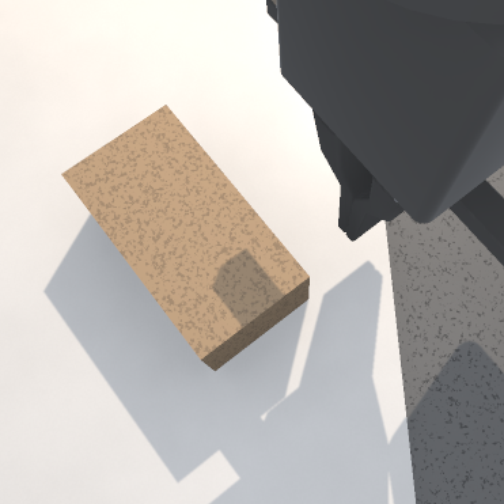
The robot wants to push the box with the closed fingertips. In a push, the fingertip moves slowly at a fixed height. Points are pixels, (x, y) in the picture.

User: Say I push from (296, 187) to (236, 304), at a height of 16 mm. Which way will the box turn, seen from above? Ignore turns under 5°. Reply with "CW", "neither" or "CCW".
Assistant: CW
